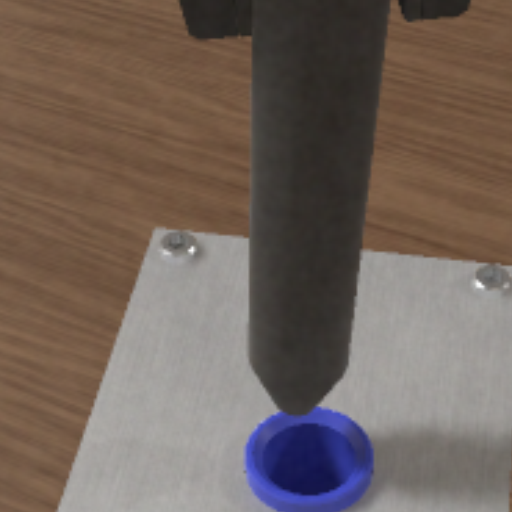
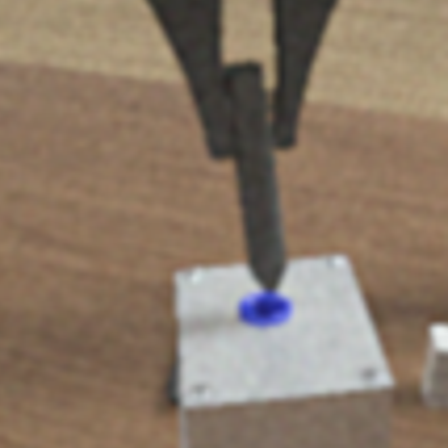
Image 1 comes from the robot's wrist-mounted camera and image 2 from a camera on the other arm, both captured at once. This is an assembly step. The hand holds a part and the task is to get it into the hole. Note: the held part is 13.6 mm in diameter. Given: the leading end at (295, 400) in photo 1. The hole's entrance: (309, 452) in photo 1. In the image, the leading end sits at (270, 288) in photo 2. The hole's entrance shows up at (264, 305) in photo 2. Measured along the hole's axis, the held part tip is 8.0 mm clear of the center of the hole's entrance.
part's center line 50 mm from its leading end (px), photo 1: (318, 49)
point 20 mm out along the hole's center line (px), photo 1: (307, 350)
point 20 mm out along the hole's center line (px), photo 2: (262, 254)
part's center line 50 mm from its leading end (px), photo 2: (253, 156)
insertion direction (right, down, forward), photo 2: [0.08, 0.92, 0.38]
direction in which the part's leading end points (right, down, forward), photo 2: [0.15, 0.90, 0.40]
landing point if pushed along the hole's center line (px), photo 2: (271, 308)
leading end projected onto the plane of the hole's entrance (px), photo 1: (297, 438)
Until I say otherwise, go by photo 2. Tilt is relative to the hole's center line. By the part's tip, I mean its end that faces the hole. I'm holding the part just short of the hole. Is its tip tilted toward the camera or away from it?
Away from the camera.
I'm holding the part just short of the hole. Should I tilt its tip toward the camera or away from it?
Toward the camera.
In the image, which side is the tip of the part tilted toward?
Right
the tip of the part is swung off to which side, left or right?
right
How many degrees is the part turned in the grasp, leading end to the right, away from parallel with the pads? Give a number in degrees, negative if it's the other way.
6.0
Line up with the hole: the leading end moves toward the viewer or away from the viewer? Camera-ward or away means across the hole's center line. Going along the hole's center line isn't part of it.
away
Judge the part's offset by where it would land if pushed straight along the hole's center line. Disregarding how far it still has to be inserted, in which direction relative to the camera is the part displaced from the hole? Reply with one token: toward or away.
toward
